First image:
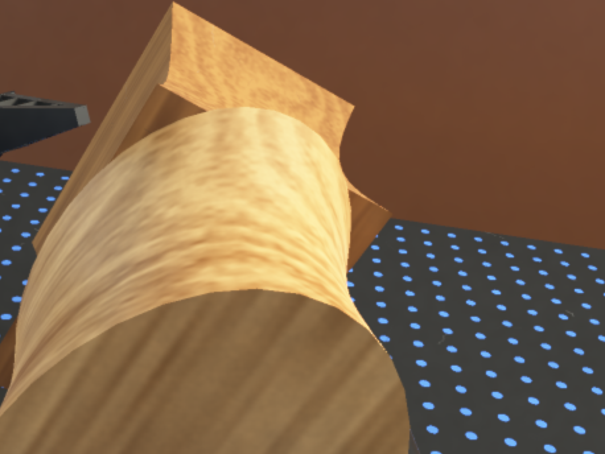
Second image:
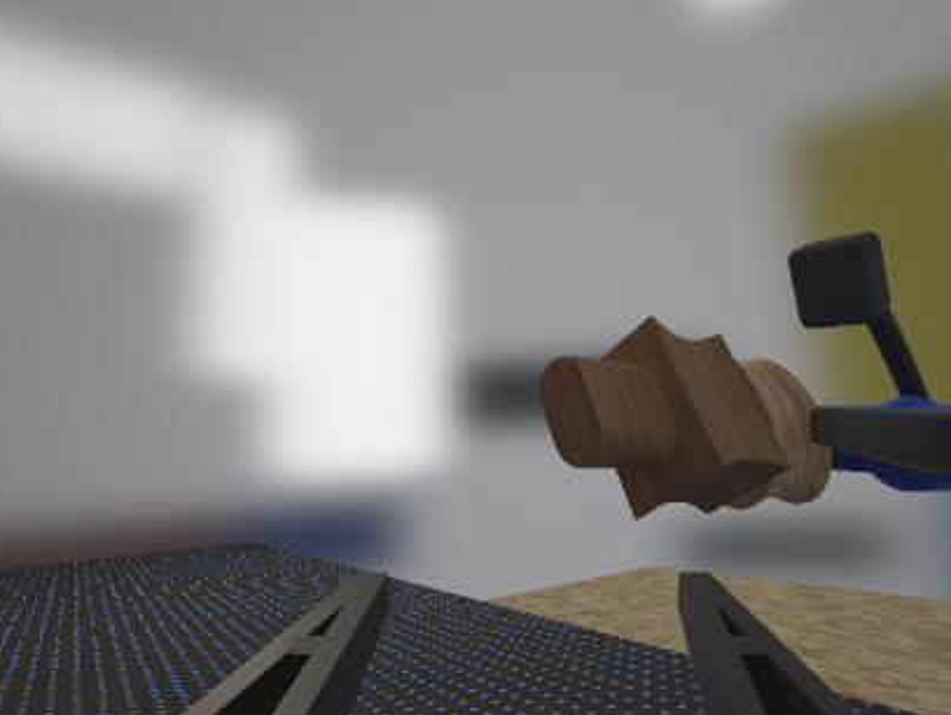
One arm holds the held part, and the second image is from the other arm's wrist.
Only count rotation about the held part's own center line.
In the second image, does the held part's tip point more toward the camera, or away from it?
toward
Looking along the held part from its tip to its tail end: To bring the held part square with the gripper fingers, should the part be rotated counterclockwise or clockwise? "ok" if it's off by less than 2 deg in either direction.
clockwise
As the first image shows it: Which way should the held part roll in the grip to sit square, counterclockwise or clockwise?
counterclockwise
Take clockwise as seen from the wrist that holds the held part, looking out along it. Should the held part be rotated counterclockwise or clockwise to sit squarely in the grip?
counterclockwise
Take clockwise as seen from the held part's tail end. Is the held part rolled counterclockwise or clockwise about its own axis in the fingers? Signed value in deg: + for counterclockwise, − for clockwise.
-31
